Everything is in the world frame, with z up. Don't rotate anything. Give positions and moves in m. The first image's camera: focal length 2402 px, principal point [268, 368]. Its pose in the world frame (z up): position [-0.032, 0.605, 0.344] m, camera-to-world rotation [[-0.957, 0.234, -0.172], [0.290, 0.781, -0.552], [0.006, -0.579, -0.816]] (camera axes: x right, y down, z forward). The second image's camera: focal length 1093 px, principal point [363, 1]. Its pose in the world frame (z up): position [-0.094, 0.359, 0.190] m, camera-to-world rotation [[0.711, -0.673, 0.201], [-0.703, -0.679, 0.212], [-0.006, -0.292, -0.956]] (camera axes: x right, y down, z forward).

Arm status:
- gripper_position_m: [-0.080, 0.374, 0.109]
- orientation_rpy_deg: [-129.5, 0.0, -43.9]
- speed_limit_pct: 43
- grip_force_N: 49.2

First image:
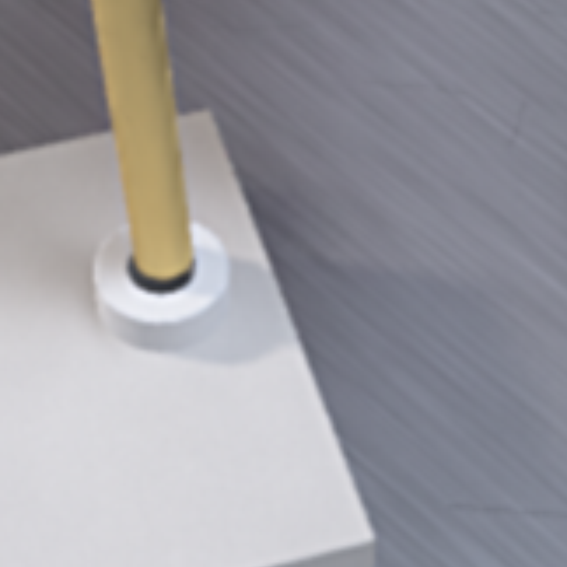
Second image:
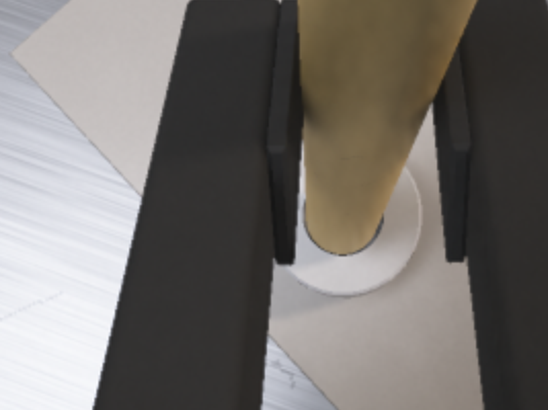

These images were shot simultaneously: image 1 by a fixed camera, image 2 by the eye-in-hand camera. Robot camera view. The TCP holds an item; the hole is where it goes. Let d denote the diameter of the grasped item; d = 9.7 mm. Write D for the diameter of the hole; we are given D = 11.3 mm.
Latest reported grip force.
49.2 N
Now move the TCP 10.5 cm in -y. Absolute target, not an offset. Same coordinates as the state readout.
[-0.080, 0.269, 0.109]
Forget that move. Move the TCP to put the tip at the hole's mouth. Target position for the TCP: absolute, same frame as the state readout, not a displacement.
[-0.079, 0.374, 0.106]
